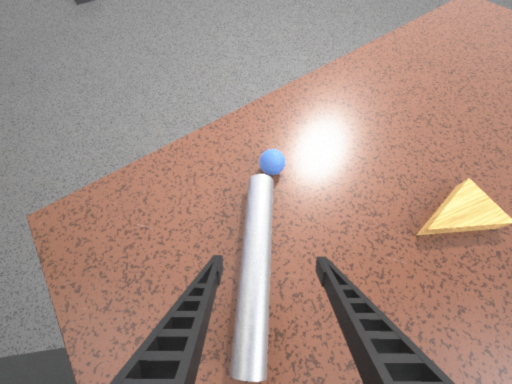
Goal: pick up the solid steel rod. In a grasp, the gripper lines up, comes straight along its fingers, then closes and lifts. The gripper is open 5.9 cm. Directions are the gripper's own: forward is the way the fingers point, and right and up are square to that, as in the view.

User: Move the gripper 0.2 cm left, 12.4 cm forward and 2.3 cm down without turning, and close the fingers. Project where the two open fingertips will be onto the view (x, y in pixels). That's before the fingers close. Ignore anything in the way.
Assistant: [236, 219] and [285, 219]

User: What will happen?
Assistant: It swings in the fingers, since they grip too far from its center of mass.
